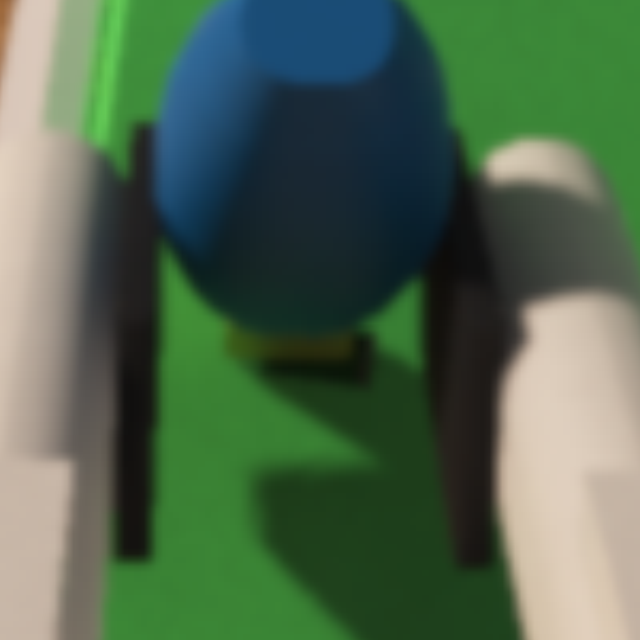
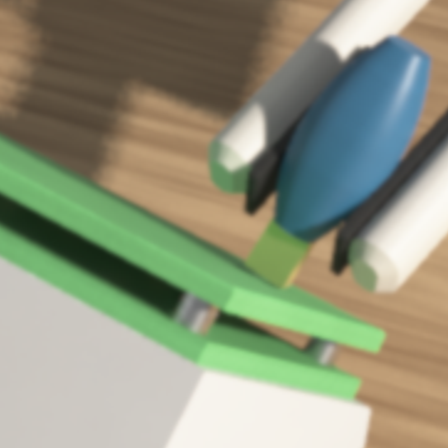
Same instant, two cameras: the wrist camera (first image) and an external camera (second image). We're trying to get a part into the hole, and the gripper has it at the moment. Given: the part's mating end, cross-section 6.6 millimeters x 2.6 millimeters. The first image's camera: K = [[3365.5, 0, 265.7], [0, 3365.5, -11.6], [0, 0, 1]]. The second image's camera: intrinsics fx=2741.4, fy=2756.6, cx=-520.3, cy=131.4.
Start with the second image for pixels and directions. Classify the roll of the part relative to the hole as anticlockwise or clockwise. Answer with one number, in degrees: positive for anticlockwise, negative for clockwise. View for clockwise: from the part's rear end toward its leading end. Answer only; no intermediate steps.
6
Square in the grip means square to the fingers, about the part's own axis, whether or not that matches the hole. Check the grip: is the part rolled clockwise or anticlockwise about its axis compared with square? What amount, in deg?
0 degrees
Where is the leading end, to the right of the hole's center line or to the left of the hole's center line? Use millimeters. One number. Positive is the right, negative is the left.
1.1
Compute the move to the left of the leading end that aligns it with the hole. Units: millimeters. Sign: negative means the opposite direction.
1.1
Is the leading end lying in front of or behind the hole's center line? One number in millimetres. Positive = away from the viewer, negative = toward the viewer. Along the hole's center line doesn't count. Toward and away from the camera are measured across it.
-0.9
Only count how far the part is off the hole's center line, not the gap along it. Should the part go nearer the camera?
No
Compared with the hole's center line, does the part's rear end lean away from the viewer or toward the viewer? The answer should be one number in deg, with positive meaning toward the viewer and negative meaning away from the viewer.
14
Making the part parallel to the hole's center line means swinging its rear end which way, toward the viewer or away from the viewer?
away
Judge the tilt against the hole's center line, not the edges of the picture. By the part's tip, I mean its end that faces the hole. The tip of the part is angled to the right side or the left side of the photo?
It is angled to the left side.
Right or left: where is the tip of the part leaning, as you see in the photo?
left
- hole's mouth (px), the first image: [308, 350]
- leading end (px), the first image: [286, 336]
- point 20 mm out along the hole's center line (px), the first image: [382, 297]
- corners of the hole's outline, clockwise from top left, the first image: [248, 314], [374, 334], [368, 386], [241, 367]
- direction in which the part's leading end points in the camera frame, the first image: [-0.03, 0.44, 0.90]
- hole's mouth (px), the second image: [256, 276]
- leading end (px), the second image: [265, 275]
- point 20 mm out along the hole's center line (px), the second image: [319, 152]
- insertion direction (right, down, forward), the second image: [-0.42, 0.90, 0.14]
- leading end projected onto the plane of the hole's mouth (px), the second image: [263, 280]
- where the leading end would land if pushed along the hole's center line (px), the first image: [284, 338]
